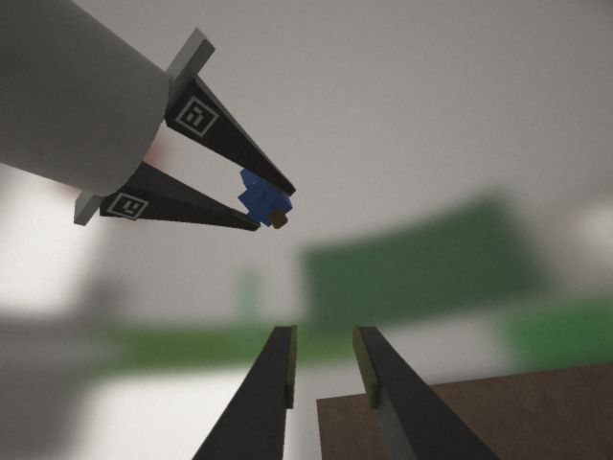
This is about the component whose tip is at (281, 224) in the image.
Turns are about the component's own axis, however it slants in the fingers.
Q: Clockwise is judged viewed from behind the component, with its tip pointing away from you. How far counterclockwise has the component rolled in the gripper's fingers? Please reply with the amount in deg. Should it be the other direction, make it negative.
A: 11
